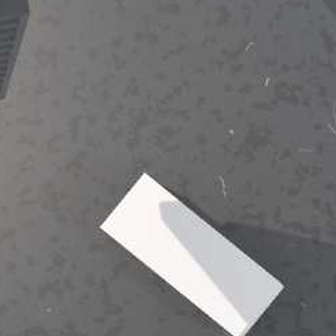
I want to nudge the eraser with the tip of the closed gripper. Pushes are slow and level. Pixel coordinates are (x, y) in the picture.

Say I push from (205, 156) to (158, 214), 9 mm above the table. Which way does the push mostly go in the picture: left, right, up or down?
down

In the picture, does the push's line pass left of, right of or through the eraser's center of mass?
Left of it

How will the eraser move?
It slides, and turns counterclockwise by about 20° (seen from above).
